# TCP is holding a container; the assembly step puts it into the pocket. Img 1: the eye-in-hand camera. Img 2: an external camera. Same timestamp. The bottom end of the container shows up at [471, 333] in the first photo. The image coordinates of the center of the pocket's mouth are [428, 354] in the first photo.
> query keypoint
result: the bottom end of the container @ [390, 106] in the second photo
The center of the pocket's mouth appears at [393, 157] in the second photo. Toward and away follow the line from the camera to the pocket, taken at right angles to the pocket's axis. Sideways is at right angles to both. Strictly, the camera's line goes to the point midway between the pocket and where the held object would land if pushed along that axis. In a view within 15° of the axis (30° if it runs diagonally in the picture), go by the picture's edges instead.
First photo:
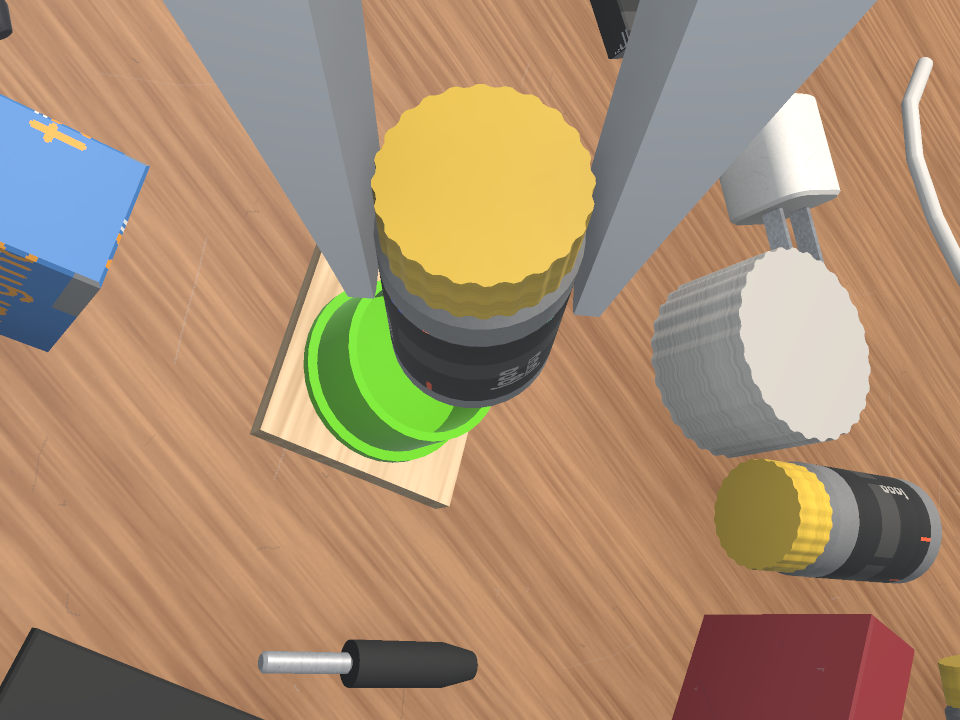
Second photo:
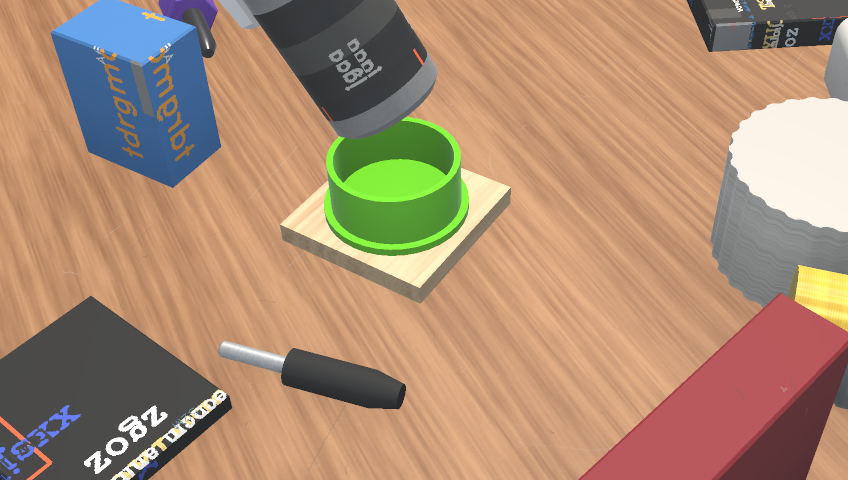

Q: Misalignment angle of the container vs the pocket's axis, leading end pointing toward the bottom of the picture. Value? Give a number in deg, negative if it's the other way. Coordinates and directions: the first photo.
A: 16
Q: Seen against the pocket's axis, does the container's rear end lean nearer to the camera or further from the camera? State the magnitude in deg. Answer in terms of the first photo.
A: Nearer, 27 degrees
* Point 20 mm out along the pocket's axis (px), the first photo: [483, 330]
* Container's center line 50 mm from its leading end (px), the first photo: [481, 214]
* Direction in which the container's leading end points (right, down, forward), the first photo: [-0.03, 0.29, 0.96]
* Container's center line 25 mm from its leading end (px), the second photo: [334, 23]
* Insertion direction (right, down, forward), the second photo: [0.04, 0.73, 0.69]
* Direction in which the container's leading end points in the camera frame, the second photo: [0.52, 0.74, 0.43]
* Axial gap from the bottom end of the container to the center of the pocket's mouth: 15.9 mm
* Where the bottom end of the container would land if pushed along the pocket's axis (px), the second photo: [394, 156]
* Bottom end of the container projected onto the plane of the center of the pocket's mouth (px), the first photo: [428, 352]
